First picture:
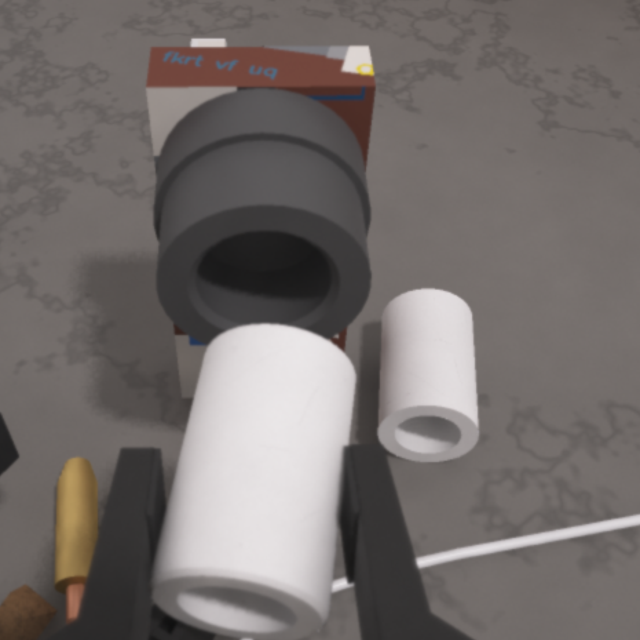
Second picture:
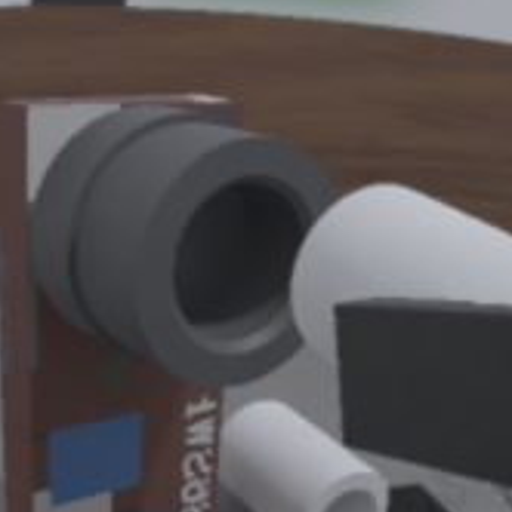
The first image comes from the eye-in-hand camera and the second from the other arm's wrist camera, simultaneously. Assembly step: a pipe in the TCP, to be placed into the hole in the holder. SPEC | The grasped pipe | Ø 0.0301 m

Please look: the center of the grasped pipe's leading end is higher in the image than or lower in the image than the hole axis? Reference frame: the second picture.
Higher
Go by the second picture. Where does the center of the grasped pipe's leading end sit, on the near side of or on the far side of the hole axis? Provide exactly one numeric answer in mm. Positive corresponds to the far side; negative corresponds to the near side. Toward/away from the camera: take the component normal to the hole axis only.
0.3
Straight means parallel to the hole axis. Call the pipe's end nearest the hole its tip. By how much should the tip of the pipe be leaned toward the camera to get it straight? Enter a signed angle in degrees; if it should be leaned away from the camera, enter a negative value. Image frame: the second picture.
8°
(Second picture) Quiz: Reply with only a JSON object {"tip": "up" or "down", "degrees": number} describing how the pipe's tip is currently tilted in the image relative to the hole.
{"tip": "up", "degrees": 7}
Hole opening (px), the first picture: [263, 287]
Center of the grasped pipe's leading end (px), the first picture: [279, 371]
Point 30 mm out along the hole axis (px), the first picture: [266, 395]
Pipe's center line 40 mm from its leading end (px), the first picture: [244, 564]
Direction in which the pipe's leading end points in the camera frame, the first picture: [0.15, -0.79, 0.59]
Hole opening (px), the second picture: [248, 266]
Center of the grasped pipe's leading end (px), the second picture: [372, 275]
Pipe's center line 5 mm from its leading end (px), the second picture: [390, 286]
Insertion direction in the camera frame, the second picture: [-0.55, -0.37, 0.75]
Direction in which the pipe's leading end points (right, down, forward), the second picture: [-0.39, -0.46, 0.80]
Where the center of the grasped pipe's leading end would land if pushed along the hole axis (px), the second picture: [261, 235]
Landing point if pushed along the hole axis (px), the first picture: [275, 269]
